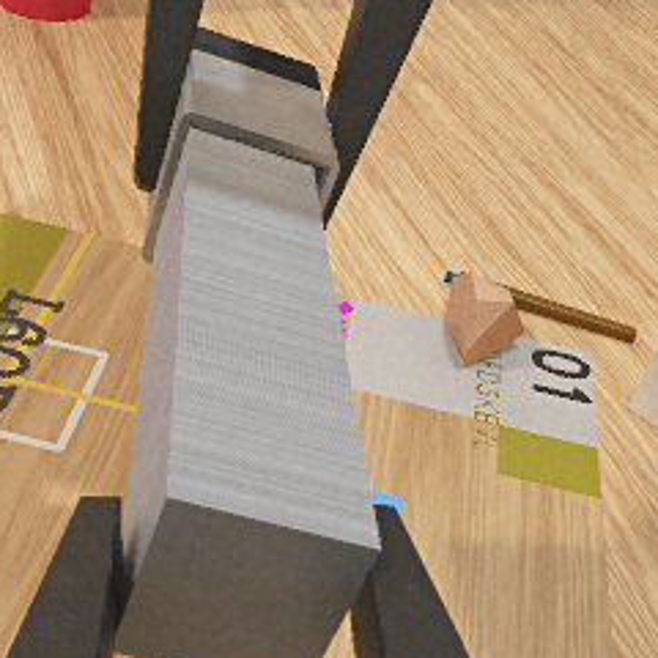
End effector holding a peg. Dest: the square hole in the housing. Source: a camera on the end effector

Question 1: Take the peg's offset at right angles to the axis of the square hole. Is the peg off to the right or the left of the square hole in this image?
The left
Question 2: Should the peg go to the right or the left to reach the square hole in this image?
The right
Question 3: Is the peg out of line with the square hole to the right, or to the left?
left
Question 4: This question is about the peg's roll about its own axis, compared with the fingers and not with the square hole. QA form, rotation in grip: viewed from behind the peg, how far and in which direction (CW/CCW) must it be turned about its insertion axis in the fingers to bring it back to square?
16° CCW
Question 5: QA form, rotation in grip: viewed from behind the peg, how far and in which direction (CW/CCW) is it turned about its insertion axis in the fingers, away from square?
16° CW
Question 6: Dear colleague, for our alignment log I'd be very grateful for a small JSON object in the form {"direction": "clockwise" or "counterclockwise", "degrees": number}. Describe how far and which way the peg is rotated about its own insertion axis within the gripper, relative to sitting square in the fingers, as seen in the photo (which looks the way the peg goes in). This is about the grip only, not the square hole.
{"direction": "clockwise", "degrees": 16}
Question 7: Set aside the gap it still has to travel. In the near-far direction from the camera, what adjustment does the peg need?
Move it farther from the camera.
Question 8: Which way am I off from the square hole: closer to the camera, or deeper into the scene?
Closer to the camera.
